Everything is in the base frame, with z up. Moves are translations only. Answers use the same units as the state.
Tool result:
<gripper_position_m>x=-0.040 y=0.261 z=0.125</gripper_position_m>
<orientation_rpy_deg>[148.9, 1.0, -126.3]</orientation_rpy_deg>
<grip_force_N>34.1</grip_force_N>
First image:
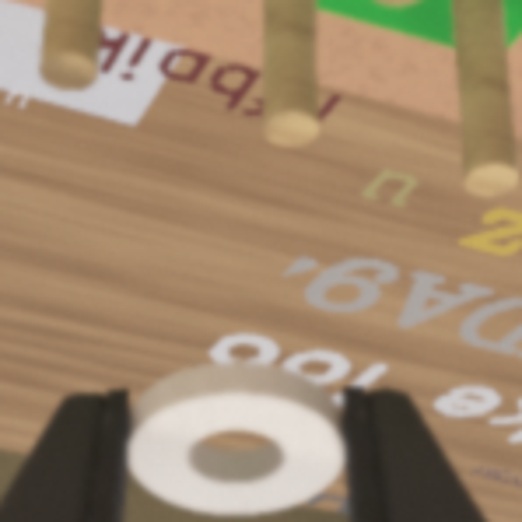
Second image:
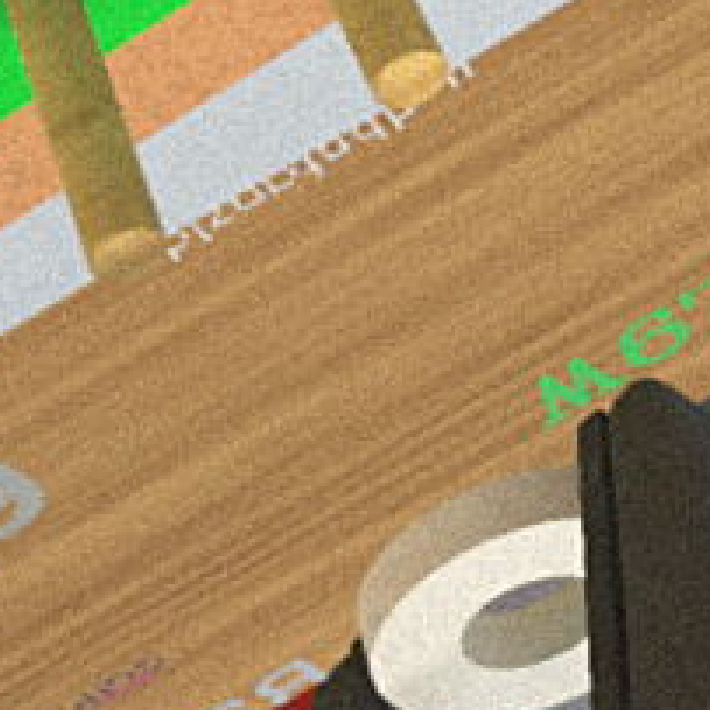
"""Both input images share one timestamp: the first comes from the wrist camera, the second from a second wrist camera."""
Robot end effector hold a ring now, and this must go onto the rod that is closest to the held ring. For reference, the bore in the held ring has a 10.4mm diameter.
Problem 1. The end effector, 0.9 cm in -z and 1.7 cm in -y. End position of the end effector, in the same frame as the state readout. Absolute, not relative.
x=-0.040 y=0.244 z=0.116

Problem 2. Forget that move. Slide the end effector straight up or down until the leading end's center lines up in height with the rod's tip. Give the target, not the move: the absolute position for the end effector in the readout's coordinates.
x=-0.040 y=0.261 z=0.082

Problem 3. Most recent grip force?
34.1 N
